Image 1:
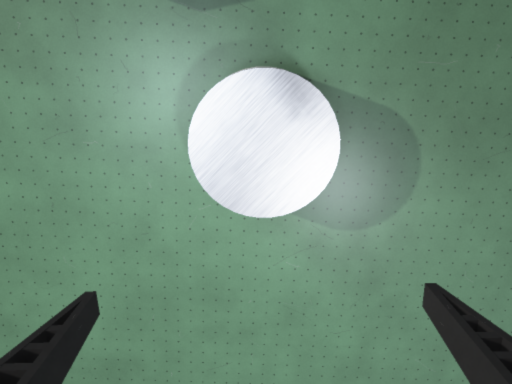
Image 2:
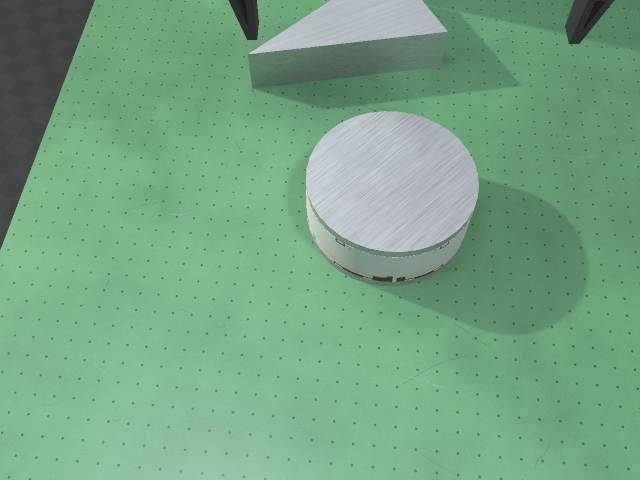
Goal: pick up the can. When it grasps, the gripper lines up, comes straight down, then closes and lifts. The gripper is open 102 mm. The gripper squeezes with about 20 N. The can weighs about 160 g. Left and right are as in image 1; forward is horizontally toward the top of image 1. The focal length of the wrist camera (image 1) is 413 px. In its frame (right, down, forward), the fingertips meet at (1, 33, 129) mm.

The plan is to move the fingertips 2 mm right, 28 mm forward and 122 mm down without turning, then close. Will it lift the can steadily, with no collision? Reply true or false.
true
